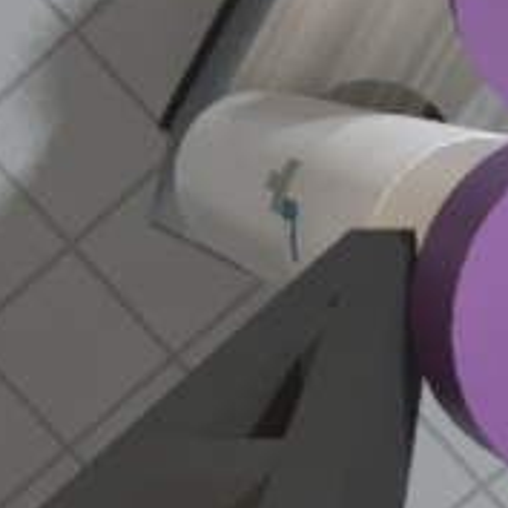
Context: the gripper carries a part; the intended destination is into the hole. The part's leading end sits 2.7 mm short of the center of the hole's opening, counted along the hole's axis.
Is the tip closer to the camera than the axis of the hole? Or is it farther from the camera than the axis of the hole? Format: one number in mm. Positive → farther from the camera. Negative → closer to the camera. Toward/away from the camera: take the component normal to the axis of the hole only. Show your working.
Tip at [259, 175], hole at [370, 165]
Gap along the axis ≈ 2.7 mm
Pushed straight in, it lands at [259, 169]
Its miss has a component of 1.8 px farther from the camera
Scale that way ≈ 9.03 px/mm
Offset = 1.8 / 9.03 = 0.2 mm
So: 0.2
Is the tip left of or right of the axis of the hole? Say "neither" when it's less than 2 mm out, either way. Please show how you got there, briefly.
Tip at [259, 175], hole at [370, 165]
Gap along the axis ≈ 2.7 mm
Pushed straight in, it lands at [259, 169]
Its miss has a component of 111.2 px left
Scale that way ≈ 9.41 px/mm
Offset = 111.2 / 9.41 = 11.8 mm
So: left
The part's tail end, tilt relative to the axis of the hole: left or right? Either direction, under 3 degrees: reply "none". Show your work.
Tip at [259, 175]
50 mm back along its center line: [403, 232]
If it were straight, that would be at [246, 346]
The difference has a component of 160.1 px right
At about 12.56 px/mm, that's 160.1 / 12.56 = 12.7 mm
Its tail end leans asin(12.7 / 50) = 15° that way, so its tip points left
So: right
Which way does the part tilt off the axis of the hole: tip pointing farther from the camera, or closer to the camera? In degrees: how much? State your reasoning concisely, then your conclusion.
Tip at [259, 175]
50 mm back along its center line: [403, 232]
If it were straight, that would be at [246, 346]
The difference has a component of 100.3 px closer to the camera
At about 11.78 px/mm, that's 100.3 / 11.78 = 8.5 mm
Its tail end leans asin(8.5 / 50) = 10° that way, so its tip points farther from the camera
So: 10 degrees farther
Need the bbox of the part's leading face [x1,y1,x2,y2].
[181, 98, 334, 252]
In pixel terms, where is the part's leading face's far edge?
[265, 252]
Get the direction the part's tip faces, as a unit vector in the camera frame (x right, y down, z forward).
[-0.37, -0.15, 0.92]
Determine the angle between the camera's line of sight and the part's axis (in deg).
14
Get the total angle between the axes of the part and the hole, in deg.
18
